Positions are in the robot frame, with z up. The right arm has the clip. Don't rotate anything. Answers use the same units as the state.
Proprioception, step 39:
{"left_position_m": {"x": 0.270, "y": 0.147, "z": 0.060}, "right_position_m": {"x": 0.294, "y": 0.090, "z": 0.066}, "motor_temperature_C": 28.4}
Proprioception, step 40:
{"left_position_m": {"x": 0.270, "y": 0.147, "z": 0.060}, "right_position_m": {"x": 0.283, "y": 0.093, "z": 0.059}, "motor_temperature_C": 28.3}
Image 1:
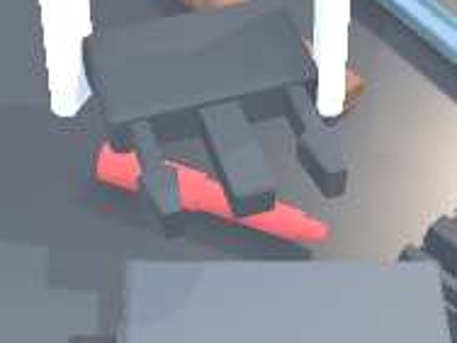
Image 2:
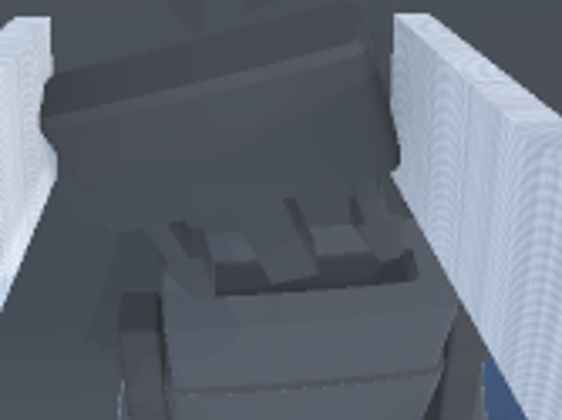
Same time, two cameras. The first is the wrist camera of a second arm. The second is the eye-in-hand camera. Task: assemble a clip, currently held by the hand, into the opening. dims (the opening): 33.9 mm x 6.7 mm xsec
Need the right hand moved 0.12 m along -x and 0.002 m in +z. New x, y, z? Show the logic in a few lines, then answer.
Now at {"x": 0.283, "y": 0.093, "z": 0.059}
Move by {"x": -0.120, "y": 0.000, "z": 0.002}
x: 0.283 - 0.120 = 0.163
y: 0.093 + 0.000 = 0.093
z: 0.059 + 0.002 = 0.061
Answer: {"x": 0.163, "y": 0.093, "z": 0.061}
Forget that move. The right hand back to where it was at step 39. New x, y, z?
{"x": 0.294, "y": 0.090, "z": 0.066}
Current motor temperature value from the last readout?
28.3 C
